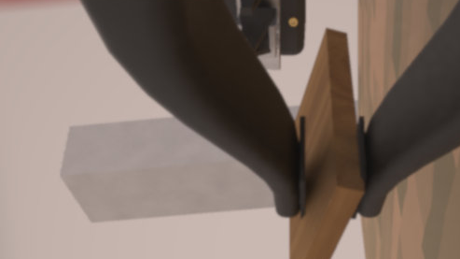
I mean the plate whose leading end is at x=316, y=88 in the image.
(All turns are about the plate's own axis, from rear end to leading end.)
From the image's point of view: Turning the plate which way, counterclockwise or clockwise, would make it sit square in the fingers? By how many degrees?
counterclockwise, 15.9°
